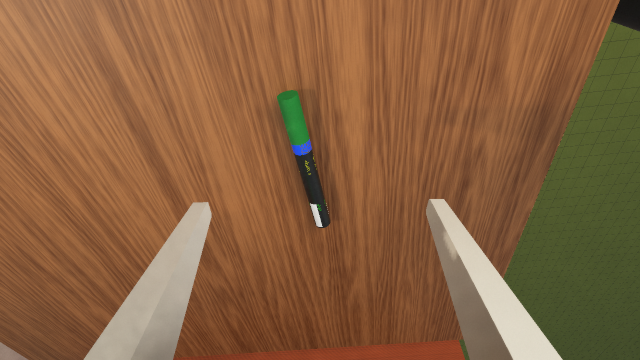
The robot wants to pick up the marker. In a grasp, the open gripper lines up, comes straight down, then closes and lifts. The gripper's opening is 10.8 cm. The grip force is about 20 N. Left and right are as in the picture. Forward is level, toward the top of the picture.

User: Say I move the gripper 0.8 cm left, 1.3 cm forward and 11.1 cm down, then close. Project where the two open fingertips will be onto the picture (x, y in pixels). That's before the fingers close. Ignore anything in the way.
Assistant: (232, 89) and (379, 87)

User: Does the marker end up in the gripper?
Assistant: No

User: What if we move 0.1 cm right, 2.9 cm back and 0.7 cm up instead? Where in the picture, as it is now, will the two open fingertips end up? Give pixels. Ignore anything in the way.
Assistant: (220, 256) and (421, 253)

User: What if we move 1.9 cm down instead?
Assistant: (218, 183) and (418, 180)

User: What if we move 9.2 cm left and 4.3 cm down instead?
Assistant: (72, 159) and (253, 156)

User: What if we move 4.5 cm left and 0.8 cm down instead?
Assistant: (126, 197) and (336, 194)
